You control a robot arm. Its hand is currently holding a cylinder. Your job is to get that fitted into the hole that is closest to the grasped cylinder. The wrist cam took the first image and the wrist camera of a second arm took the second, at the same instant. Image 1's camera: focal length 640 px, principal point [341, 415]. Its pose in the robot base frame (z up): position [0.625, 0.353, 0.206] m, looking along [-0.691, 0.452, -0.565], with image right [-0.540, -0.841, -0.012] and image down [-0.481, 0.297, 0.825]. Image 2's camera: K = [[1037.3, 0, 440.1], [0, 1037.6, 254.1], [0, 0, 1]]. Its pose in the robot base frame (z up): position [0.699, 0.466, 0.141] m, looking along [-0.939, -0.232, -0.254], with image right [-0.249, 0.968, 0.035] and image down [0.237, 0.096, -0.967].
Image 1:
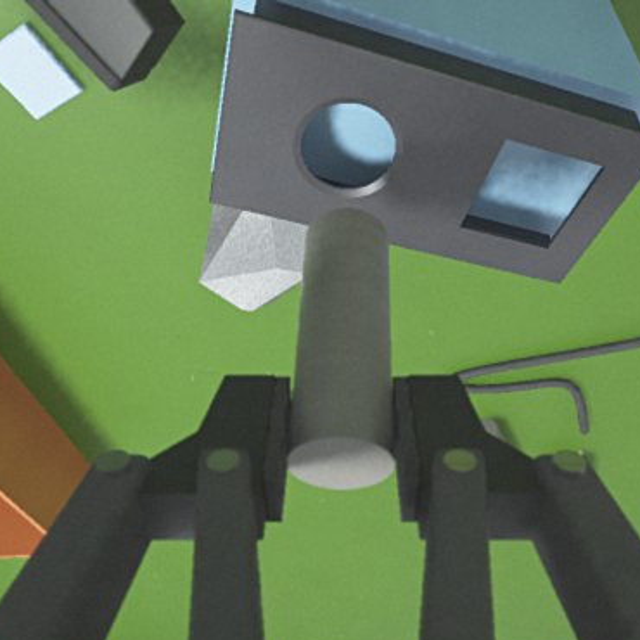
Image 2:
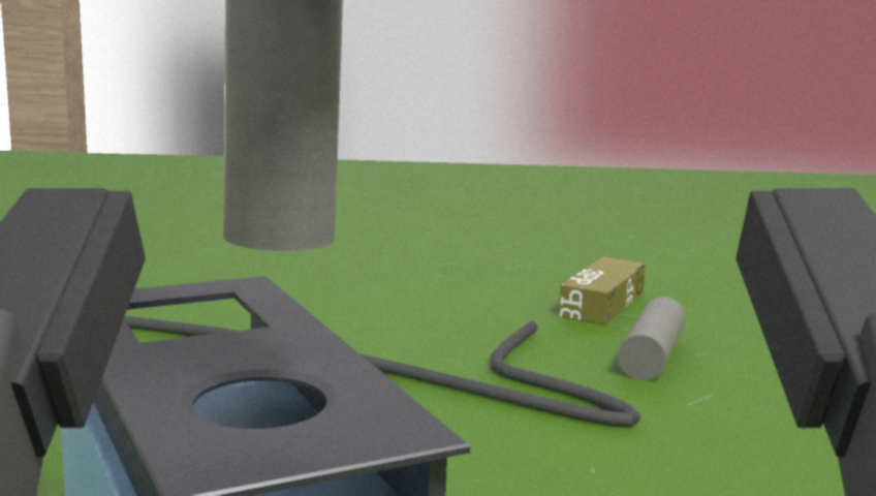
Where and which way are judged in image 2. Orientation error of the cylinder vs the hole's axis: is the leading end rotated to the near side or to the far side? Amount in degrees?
0°
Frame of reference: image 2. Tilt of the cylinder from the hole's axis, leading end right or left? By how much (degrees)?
Left, 1°
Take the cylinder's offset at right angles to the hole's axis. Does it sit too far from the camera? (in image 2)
Yes.
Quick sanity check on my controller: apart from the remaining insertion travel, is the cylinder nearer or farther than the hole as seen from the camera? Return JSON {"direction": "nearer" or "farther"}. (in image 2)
{"direction": "farther"}
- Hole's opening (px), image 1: [347, 151]
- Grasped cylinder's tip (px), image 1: [346, 242]
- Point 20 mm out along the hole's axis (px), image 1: [347, 207]
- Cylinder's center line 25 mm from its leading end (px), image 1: [344, 333]
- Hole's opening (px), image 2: [260, 397]
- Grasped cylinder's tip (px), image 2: [279, 237]
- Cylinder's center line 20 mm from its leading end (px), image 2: [282, 112]
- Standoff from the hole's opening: 26.4 mm
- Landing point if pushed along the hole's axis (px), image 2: [279, 391]
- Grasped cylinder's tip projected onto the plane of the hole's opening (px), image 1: [347, 165]
